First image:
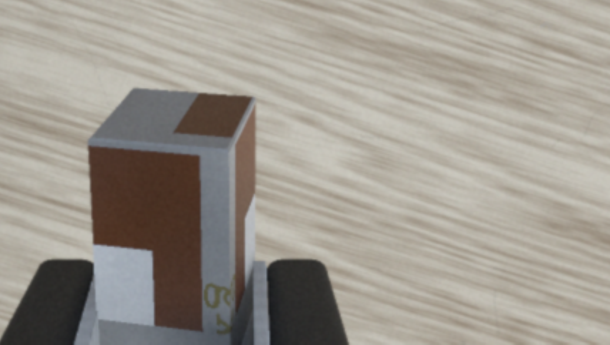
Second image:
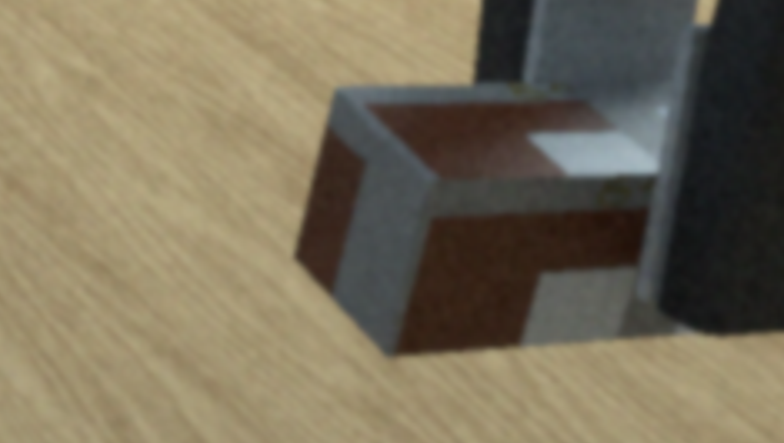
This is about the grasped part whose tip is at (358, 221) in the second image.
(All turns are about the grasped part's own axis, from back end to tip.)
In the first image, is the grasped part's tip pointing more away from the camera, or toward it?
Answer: toward

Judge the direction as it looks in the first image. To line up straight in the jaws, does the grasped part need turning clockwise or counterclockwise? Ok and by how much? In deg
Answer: counterclockwise, 11 degrees

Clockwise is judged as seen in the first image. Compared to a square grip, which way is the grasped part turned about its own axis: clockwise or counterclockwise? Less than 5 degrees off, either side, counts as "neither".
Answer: clockwise
